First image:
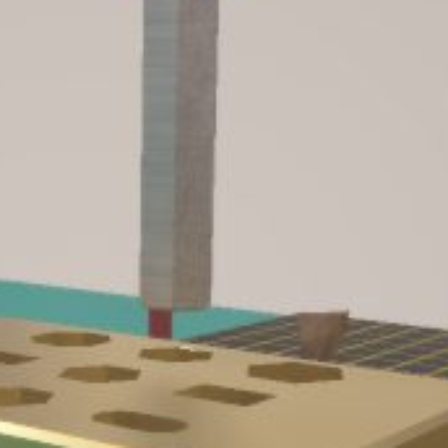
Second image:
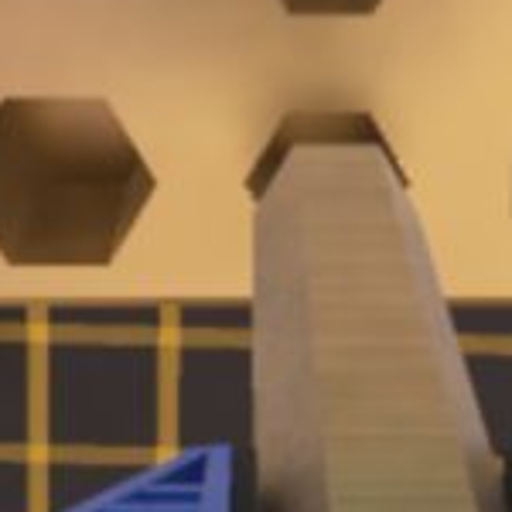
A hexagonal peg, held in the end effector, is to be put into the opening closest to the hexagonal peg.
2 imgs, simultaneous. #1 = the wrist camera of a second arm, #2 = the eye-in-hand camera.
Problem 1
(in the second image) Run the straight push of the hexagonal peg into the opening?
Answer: Yes. It's lined up and straight, so push it straight in.
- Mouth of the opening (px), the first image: (175,354)
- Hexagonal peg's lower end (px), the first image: (175,306)
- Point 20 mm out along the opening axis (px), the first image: (177,266)
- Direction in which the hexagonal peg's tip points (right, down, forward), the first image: [0.00, 0.98, 0.22]
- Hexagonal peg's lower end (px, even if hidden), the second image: (334,212)
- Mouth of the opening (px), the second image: (327,183)
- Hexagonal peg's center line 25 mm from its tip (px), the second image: (346,288)
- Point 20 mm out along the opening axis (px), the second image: (336,237)
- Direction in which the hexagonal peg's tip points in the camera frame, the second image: [0.00, -0.29, 0.96]
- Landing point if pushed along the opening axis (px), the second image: (330,183)
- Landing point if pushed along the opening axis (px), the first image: (174,354)
